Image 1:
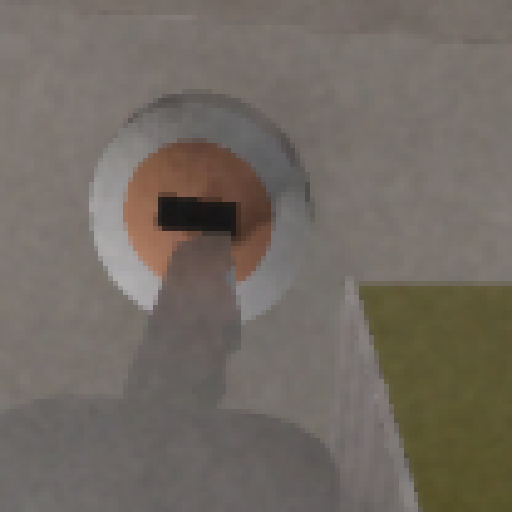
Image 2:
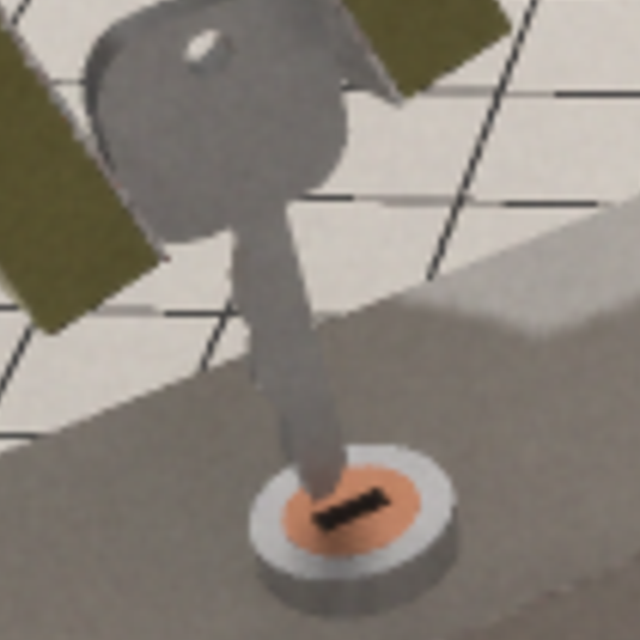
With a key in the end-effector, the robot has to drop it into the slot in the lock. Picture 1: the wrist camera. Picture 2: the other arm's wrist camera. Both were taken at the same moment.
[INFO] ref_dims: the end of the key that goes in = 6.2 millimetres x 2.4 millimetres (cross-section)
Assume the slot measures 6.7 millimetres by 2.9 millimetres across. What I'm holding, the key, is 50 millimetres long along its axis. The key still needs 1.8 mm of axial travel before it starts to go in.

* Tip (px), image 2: (317, 492)
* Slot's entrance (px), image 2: (351, 510)
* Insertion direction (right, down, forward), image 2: [0.07, 0.73, 0.68]
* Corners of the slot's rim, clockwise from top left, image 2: (309, 516), (379, 487), (392, 504), (322, 534)
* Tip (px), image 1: (219, 248)
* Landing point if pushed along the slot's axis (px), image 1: (221, 241)
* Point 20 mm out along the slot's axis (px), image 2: (308, 332)

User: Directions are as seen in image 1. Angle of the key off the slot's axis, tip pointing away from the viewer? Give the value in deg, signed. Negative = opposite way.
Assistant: -1
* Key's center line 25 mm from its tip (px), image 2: (257, 262)
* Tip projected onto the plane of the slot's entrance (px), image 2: (321, 508)

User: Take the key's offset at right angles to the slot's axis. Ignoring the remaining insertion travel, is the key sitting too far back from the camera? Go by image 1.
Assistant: Yes.

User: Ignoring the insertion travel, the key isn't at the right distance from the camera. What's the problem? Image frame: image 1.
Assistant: It's too far from the camera.
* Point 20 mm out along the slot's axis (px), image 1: (162, 306)
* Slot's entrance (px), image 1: (197, 215)
